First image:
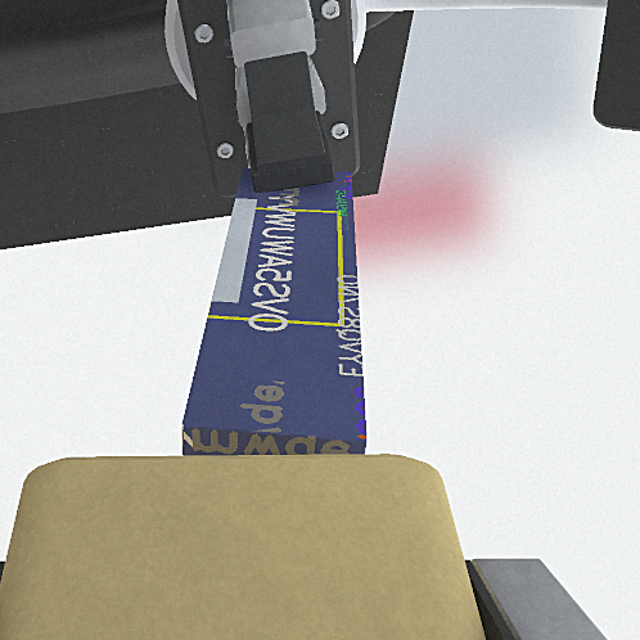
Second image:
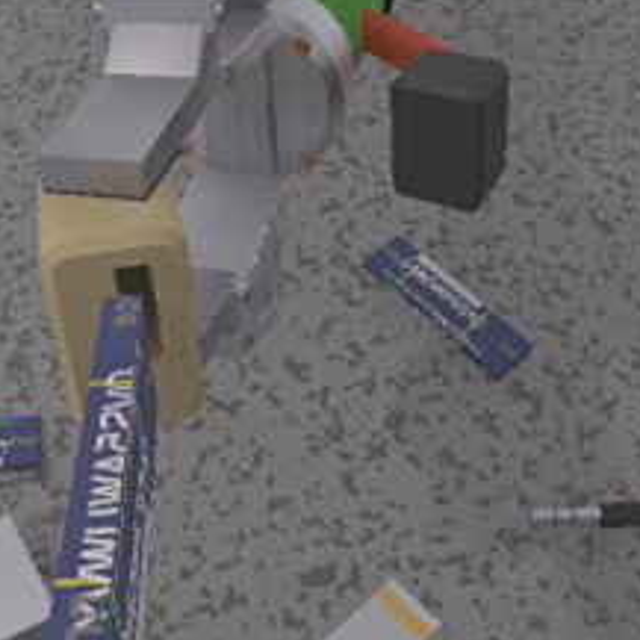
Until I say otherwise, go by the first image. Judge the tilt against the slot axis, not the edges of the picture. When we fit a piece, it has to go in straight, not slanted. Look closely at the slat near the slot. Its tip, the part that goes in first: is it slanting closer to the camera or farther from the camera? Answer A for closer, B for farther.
A

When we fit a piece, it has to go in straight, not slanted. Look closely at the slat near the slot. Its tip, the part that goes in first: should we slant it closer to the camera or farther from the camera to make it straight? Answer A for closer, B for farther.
B

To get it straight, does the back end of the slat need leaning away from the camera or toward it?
Toward the camera

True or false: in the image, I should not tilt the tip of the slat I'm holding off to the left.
True

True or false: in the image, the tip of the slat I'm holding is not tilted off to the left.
False

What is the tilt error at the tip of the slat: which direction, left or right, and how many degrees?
Left, 6°

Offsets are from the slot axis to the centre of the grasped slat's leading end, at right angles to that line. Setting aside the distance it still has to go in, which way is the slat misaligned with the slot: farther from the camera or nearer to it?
Farther

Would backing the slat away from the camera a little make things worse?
Yes

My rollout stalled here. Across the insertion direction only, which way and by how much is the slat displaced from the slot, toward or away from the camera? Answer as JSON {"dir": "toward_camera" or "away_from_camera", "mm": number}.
{"dir": "away_from_camera", "mm": 2.4}
